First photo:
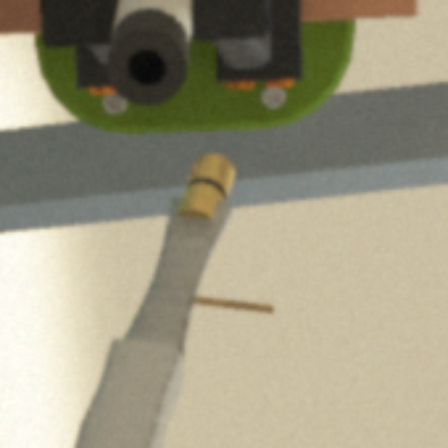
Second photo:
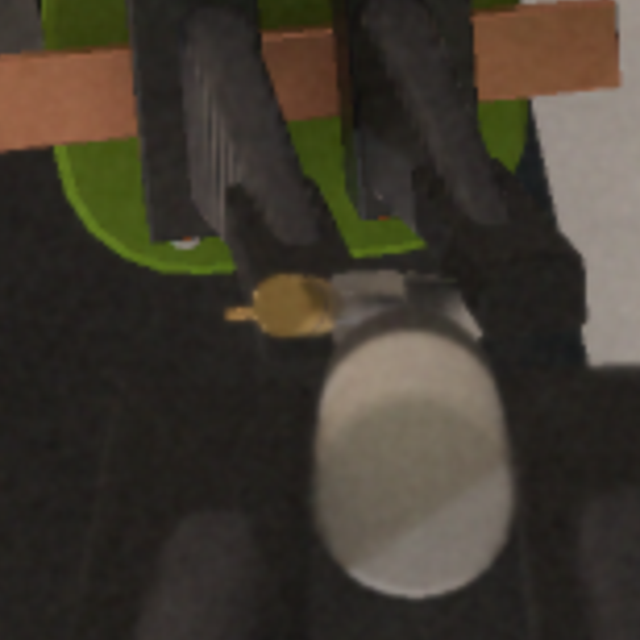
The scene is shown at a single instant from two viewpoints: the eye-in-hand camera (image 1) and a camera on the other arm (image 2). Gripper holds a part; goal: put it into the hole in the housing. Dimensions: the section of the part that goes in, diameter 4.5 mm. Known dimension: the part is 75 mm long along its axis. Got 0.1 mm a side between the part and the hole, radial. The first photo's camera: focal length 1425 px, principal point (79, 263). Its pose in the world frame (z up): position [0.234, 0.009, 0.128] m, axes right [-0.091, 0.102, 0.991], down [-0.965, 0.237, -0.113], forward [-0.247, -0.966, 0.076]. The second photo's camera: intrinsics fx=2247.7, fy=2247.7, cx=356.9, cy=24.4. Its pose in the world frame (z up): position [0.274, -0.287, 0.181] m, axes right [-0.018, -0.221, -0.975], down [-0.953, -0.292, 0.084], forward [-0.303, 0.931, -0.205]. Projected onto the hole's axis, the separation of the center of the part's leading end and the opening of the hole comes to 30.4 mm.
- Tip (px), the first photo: (214, 169)
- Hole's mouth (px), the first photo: (146, 68)
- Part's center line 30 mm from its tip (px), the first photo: (146, 366)
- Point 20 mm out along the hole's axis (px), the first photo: (136, 134)
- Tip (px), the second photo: (281, 305)
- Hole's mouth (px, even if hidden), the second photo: (409, 392)
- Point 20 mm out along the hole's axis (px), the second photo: (406, 330)
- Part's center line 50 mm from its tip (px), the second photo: (412, 309)
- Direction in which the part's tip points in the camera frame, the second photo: [-0.22, -0.13, -0.97]
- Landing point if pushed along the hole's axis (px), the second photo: (258, 393)
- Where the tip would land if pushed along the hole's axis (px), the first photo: (218, 62)
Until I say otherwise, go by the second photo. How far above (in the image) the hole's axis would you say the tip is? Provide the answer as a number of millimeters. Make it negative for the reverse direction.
0
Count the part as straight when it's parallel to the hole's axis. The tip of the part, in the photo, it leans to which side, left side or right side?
left
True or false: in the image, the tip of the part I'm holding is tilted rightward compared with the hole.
False
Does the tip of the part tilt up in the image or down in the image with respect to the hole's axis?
Up
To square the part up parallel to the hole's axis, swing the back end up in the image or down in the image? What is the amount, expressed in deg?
Up, 10 degrees
